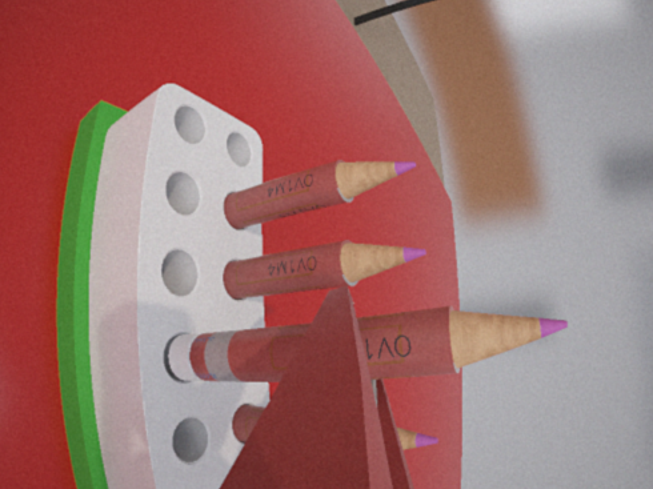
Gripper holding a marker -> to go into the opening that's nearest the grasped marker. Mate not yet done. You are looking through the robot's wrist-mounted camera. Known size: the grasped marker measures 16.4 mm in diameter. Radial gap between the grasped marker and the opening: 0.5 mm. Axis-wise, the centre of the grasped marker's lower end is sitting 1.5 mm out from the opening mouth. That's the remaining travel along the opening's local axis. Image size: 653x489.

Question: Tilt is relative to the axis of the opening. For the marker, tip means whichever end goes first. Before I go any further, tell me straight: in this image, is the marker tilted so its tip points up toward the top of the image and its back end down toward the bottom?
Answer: No

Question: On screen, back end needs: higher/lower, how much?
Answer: Lower, 3°

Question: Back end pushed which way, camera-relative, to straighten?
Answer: Toward the camera.

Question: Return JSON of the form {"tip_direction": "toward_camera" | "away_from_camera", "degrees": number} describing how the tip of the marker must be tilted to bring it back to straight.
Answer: {"tip_direction": "away_from_camera", "degrees": 3}

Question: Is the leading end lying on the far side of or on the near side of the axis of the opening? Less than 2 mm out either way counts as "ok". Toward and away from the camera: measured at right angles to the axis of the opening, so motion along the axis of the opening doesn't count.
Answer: ok

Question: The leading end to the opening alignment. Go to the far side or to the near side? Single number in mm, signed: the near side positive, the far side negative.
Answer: -0.8

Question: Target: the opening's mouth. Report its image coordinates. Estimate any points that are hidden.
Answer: (183, 357)

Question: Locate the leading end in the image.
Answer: (184, 357)

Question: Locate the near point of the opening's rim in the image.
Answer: (164, 356)

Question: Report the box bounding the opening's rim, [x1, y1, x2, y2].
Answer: [164, 333, 201, 381]

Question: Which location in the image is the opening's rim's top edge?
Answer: (184, 333)

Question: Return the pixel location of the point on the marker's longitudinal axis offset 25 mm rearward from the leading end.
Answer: (235, 356)

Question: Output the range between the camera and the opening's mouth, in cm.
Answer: 13.9 cm

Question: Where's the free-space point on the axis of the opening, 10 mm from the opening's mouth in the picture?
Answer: (201, 358)

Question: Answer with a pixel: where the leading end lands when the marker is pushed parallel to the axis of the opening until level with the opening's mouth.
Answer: (182, 357)

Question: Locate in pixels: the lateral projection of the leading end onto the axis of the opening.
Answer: (186, 357)
